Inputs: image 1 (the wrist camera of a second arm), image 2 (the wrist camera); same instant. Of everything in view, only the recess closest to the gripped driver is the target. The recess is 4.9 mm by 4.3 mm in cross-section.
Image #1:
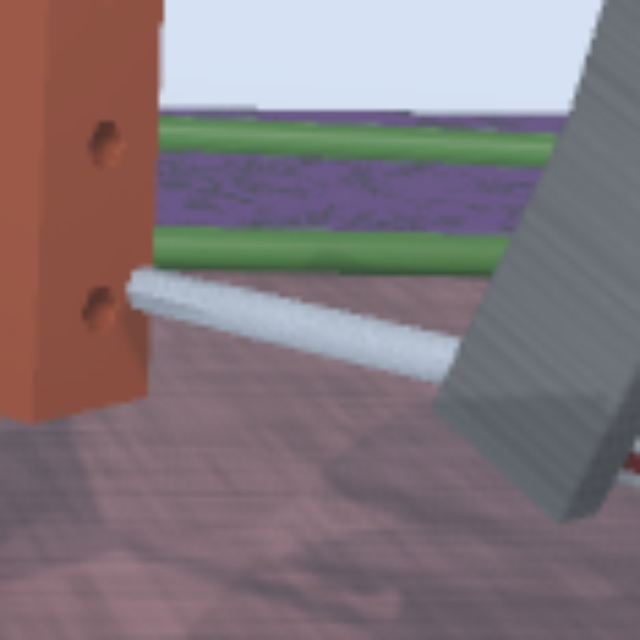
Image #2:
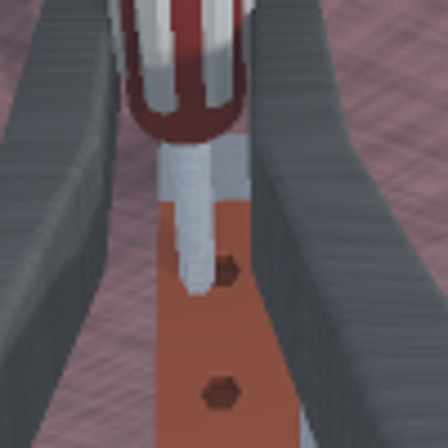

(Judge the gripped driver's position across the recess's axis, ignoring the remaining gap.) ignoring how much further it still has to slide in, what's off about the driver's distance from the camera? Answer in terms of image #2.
it's too close

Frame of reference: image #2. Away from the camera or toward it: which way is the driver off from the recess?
toward

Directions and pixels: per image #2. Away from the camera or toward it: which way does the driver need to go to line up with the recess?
away

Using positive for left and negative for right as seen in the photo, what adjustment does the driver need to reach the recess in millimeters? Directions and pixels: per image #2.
-2.9 mm

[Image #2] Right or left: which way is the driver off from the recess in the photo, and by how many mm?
Left, 2.9 mm

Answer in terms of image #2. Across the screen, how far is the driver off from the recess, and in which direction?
2.9 mm to the left

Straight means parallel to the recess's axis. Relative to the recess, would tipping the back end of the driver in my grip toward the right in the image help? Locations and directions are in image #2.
No

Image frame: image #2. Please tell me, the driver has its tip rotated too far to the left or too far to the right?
Too far to the left.
